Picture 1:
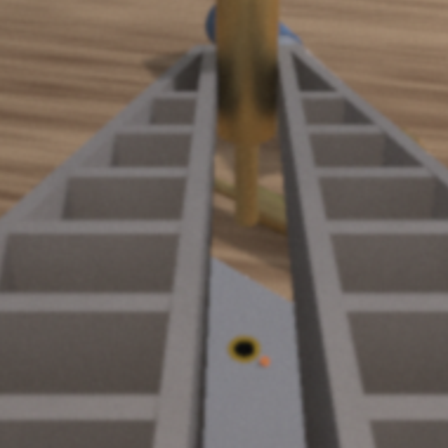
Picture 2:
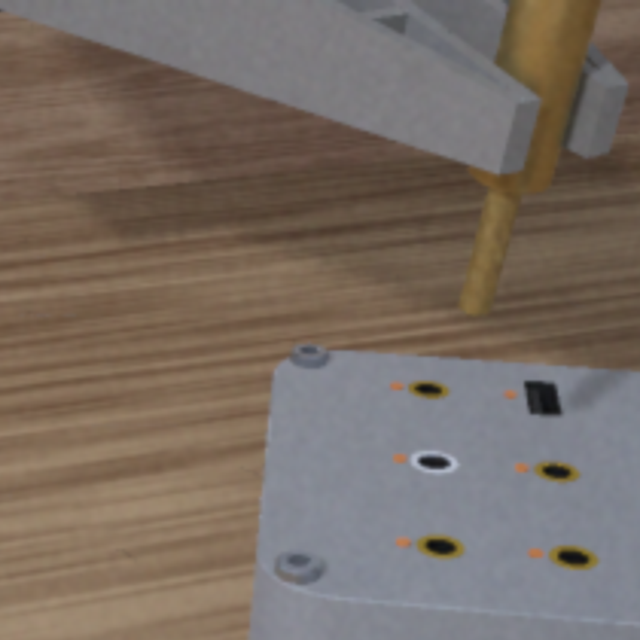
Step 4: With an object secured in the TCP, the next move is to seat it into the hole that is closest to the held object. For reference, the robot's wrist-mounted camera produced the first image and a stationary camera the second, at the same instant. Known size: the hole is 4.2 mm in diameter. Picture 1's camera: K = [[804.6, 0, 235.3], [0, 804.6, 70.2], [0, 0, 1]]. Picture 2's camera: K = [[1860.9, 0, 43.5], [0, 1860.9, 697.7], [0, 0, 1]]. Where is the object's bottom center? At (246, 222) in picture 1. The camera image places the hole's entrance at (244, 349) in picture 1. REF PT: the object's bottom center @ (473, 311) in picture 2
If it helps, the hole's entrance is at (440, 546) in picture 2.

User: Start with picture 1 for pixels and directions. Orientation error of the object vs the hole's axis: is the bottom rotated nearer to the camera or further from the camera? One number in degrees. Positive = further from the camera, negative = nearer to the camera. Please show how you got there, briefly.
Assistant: If it were straight, the object would be seen about 48° from end-on
It's seen about 55° from end-on
Its rear end leans 55 - 48 = 7° further from the camera, so its bottom points nearer to the camera
Answer: -7
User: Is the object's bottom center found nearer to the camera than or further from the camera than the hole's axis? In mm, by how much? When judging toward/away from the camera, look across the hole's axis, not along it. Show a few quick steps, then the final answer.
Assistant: Picture 1: bottom at (246, 222), hole at (244, 349)
Picture 2: bottom at (473, 311), hole at (440, 546)
Let g be the gap along the axis, d the offset away from picture 1's camera, and s the offset to the right in picture 1
s ≈ 0.1 mm
In picture 1 it looks 20.5 mm out along the axis: 0.64 g + 0.77 d = 20.5
In picture 2 it looks 29.1 mm out along the axis: 0.88 g - 0.35 d - 0.33 s = 29.1
Solving: g = 32.8 mm, d = -0.7 mm
Answer: 0.7 mm nearer
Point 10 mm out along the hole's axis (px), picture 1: (244, 313)
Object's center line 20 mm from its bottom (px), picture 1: (246, 119)
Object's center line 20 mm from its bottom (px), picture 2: (513, 158)
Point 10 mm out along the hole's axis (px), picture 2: (451, 479)
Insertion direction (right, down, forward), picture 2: [-0.02, 0.83, 0.56]
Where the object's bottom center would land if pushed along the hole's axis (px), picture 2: (437, 544)
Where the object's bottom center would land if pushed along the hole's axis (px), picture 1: (244, 351)
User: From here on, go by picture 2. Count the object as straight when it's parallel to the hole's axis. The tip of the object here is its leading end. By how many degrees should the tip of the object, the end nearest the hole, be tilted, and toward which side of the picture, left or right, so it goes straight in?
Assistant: 5° to the right
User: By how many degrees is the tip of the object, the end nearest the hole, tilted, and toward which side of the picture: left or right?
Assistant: 5° to the left
